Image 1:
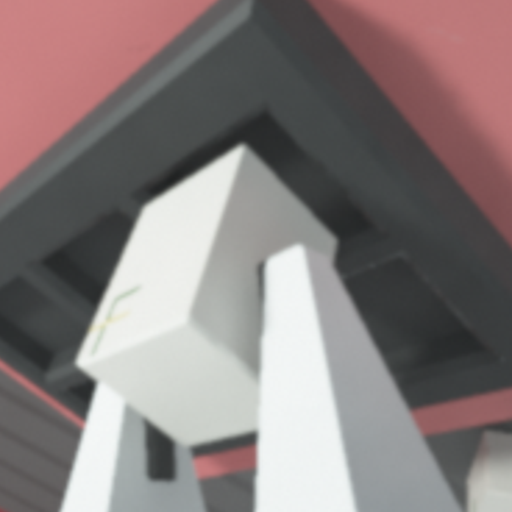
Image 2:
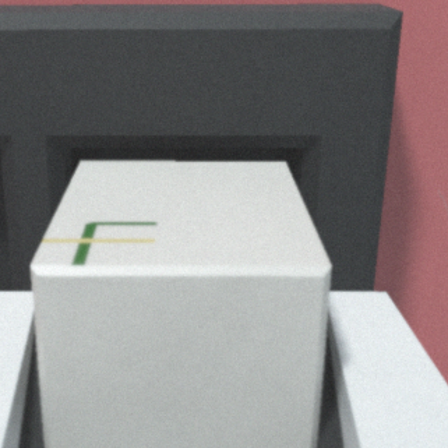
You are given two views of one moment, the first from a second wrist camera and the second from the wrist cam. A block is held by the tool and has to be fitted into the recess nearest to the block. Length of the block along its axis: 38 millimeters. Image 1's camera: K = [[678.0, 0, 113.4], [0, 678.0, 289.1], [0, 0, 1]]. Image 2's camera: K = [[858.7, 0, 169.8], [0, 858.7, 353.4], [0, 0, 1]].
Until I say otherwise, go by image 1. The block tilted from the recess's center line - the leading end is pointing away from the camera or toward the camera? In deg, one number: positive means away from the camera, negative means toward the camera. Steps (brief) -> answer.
Leading end at (238, 221)
30 mm back along its center line: (198, 350)
If it were straight, that would be at (199, 349)
The difference has a component of 0.5 px away from the camera
At about 3.77 px/mm, that's 0.5 / 3.77 = 0.1 mm
Its rear end leans asin(0.1 / 30) = 0° that way
Final answer: 0

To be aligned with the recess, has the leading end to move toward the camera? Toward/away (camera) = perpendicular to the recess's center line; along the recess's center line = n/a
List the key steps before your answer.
Image 1: leading end at (238, 221), recess at (253, 214)
Image 2: leading end at (182, 257), recess at (183, 266)
Let g be the gap along the axis, d the offset away from image 1's camera, and s the offset to the right in image 1
s ≈ -2.3 mm
In image 1 it looks 1.7 mm out along the axis: 0.67 g + 0.74 d + 0.01 s = 1.7
In image 2 it looks -0.1 mm across the axis (right is positive): -0.8 d + 0.6 s = -0.1
Solving: g = 4.3 mm, d = -1.6 mm
Final answer: no

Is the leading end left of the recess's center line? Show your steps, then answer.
Leading end at (238, 221), recess at (253, 214)
Gap along the axis ≈ 4.4 mm
Pushed straight in, it lands at (242, 205)
Its miss has a component of 12.7 px left
Scale that way ≈ 5.44 px/mm
Offset = 12.7 / 5.44 = 2.3 mm
Final answer: yes
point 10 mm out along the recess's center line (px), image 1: (242, 251)
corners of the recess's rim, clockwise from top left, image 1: (142, 196), (264, 116), (373, 234), (244, 291)
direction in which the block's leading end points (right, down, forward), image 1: [0.32, -0.73, 0.61]
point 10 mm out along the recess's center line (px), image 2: (183, 294)
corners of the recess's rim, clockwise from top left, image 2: (62, 151), (305, 151), (291, 368), (74, 368)
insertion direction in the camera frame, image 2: [0.01, -0.43, 0.90]
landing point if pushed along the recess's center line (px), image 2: (182, 245)
